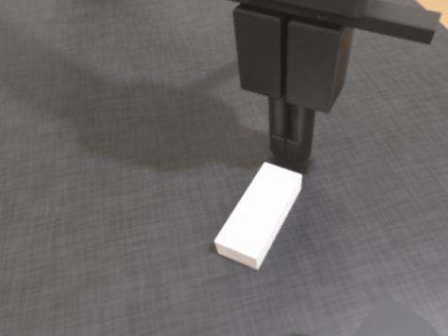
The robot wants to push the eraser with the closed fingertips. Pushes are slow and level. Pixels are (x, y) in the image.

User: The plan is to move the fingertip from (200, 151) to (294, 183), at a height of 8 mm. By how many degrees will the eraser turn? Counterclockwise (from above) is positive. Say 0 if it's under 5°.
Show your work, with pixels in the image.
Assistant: In the image, it goes mostly right.
The center of mass is at (261, 212).
The push's line passes above the center of mass.
Pushing right, above the center of mass, turns it clockwise.
Answer: -45
